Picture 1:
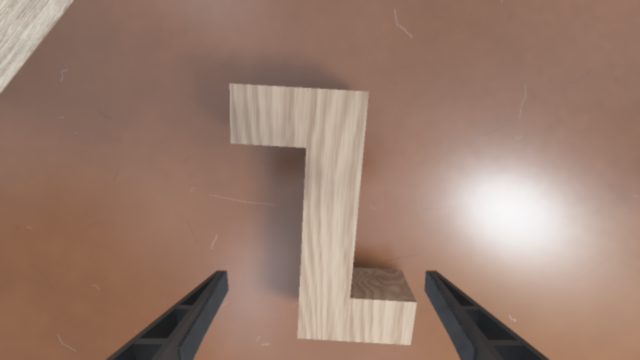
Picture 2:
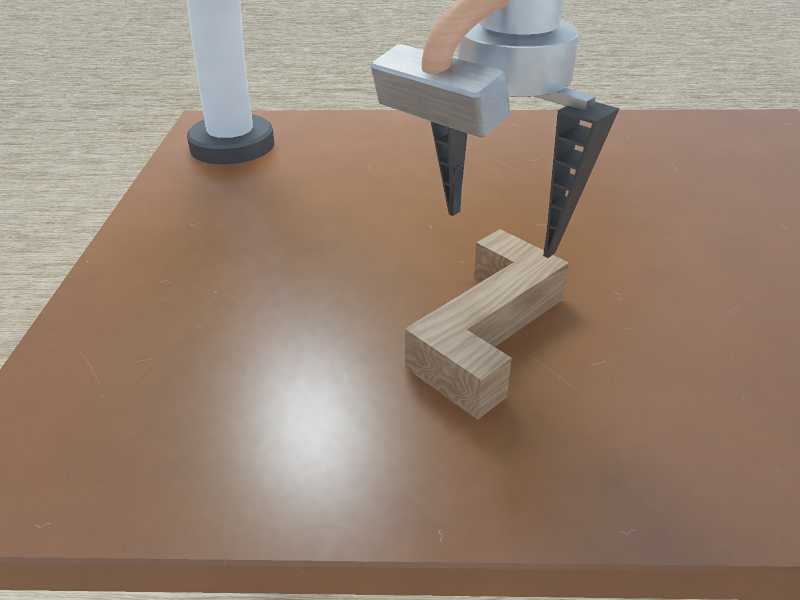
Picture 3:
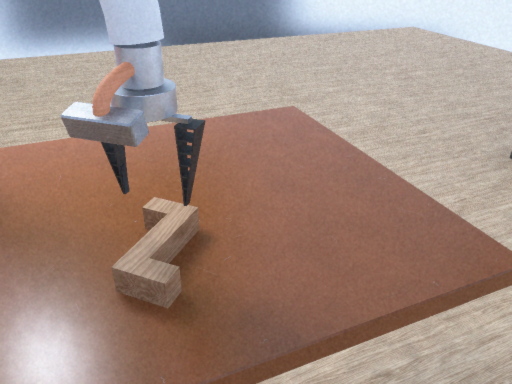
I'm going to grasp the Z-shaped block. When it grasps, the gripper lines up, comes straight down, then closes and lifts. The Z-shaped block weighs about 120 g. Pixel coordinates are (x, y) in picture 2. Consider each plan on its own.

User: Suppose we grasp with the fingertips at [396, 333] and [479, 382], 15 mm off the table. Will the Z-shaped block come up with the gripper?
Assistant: No

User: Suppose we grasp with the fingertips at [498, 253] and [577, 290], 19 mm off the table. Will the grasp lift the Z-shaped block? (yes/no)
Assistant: no
